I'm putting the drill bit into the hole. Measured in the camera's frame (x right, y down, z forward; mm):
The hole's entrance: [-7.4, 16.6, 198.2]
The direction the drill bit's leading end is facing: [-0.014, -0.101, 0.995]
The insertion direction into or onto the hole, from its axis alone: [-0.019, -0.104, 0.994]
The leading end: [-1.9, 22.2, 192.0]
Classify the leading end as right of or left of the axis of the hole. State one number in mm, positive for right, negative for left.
+5.4
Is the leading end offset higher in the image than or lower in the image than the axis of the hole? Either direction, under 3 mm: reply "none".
Lower
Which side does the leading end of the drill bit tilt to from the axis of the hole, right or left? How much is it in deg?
0°
